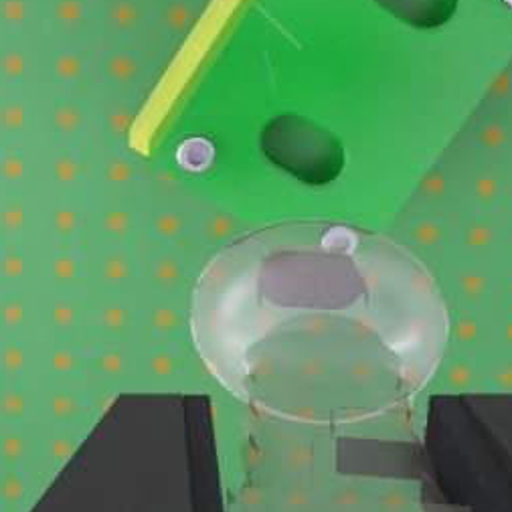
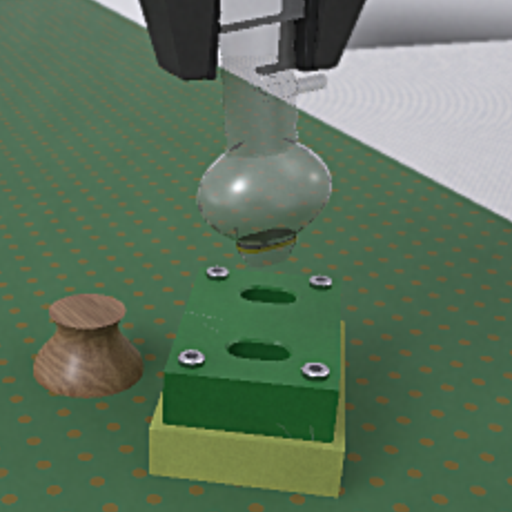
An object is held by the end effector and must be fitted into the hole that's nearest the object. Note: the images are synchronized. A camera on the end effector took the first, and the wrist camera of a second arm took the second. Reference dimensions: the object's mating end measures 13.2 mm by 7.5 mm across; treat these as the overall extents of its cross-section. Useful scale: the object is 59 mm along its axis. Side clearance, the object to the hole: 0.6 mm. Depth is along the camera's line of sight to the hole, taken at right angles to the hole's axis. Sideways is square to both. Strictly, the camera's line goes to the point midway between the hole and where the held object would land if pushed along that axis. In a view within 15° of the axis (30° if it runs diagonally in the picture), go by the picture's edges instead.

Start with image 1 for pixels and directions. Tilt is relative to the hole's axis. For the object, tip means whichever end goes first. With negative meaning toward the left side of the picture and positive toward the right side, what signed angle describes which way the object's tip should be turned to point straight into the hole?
-6°

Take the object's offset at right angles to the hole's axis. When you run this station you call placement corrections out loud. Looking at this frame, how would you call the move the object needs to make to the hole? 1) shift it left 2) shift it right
2

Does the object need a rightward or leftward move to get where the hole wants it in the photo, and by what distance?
Rightward, 7 mm

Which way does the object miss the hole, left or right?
left

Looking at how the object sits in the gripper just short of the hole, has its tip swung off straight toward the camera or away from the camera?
Its tip has swung 4° away from the camera.

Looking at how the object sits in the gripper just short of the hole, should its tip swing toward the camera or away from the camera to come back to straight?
Its tip should swing 4° toward the camera.

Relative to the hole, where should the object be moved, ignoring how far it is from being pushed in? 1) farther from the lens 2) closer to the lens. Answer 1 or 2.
2

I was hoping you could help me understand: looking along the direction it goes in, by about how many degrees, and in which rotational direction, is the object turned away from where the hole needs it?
32° counterclockwise

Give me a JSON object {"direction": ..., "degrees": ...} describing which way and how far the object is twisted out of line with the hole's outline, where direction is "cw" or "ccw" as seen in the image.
{"direction": "ccw", "degrees": 32}
